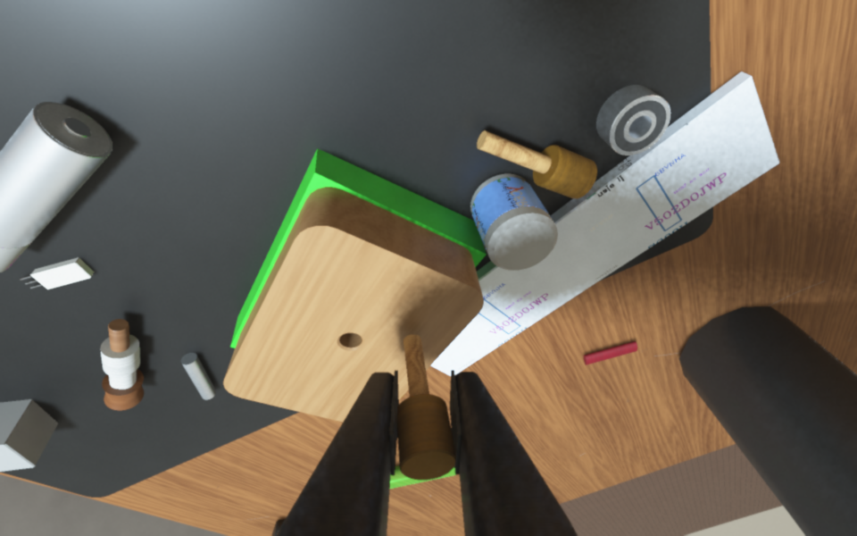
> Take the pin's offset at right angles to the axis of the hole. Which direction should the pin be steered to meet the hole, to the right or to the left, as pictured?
It should be steered to the left.
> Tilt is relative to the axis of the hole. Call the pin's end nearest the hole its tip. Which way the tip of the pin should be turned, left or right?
It should be turned to the right.
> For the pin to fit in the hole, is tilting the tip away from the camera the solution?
No
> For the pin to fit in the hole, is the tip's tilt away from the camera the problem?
Yes
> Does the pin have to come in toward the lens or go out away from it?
out
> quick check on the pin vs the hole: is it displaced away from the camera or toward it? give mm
toward the camera, 3.7 mm
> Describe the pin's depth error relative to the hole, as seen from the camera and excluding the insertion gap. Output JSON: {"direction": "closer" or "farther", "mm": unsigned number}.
{"direction": "closer", "mm": 3.7}
